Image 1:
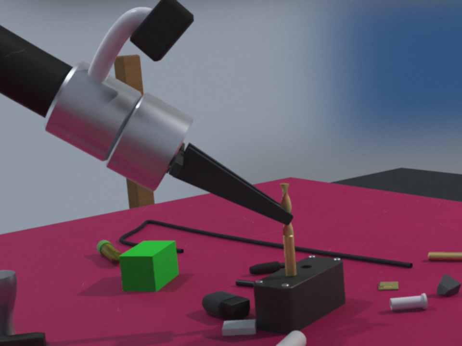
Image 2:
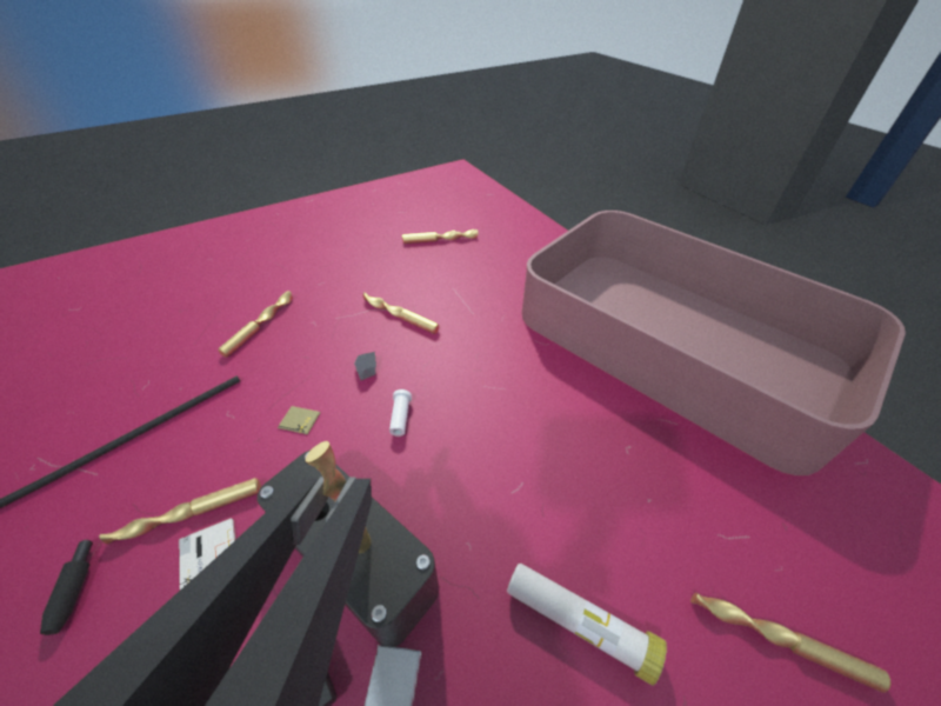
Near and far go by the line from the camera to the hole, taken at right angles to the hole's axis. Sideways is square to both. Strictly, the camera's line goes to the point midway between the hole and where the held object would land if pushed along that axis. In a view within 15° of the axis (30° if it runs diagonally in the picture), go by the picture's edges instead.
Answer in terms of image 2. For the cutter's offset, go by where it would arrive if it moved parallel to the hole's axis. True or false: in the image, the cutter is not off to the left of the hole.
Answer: True
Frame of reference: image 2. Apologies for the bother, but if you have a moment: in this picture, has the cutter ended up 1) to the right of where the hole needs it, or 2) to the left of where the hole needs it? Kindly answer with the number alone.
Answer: 1
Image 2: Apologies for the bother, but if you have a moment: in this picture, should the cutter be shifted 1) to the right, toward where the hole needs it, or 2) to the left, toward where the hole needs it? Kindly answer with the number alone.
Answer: 2
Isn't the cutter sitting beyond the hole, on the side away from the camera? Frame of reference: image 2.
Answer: No
